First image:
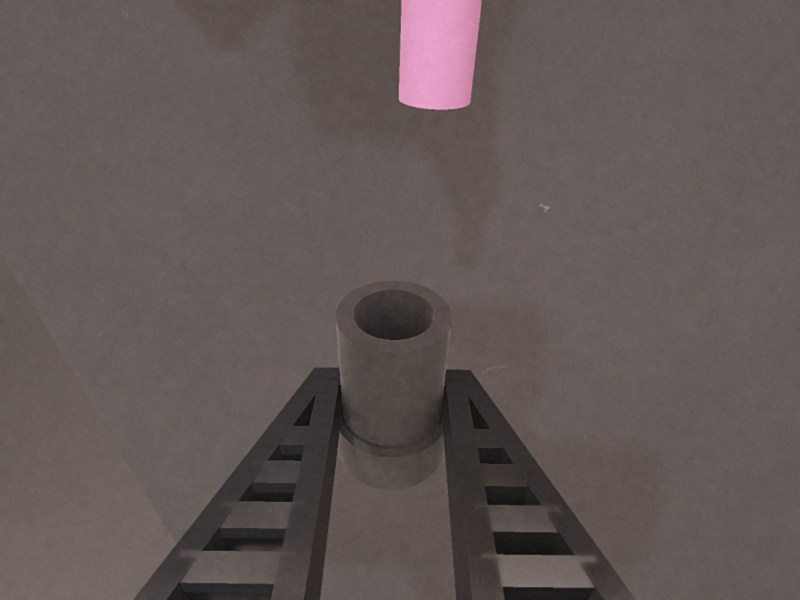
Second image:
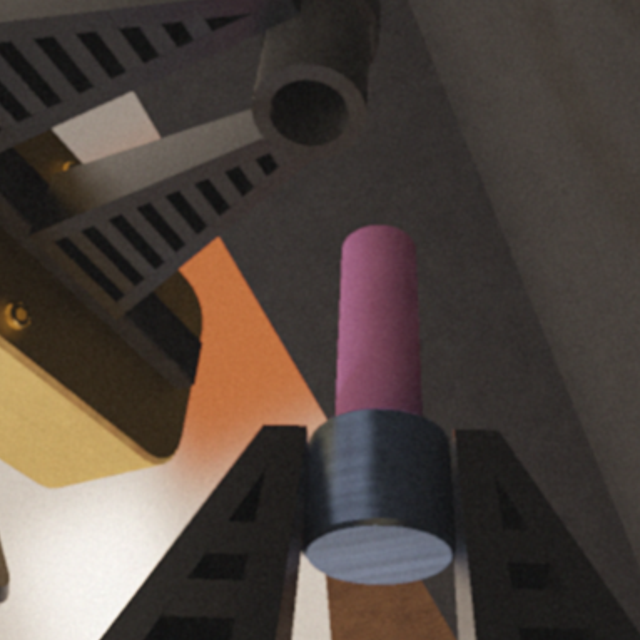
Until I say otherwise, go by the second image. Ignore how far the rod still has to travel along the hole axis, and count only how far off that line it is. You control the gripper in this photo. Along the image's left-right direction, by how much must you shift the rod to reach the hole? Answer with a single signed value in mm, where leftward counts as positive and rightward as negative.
+11.2 mm
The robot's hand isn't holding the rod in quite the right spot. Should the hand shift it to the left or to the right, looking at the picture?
It should shift it to the left.
